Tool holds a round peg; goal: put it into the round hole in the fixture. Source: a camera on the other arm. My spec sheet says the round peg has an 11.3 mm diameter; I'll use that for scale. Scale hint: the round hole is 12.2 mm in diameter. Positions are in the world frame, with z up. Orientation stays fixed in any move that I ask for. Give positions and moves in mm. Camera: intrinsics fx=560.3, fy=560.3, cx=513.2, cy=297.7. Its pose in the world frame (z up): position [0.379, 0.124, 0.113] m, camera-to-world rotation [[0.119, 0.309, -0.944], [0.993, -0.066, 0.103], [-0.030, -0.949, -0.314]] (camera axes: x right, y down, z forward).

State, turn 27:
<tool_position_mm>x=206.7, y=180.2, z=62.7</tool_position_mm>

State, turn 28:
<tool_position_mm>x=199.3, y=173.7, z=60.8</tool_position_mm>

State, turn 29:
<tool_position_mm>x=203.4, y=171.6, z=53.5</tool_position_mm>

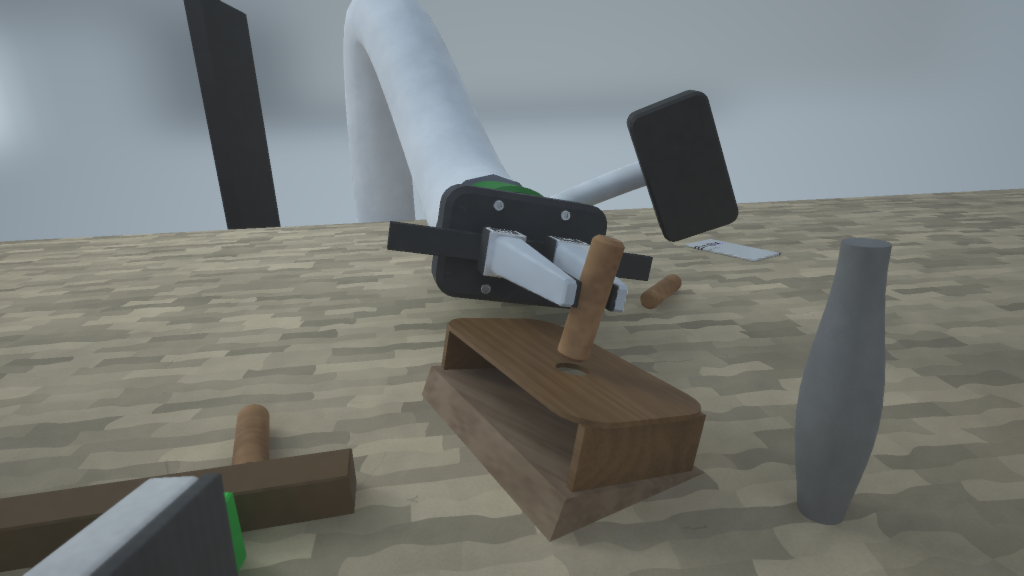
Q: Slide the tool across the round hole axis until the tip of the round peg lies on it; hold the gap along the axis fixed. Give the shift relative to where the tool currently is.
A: x=3.3, y=0.1, z=0.3
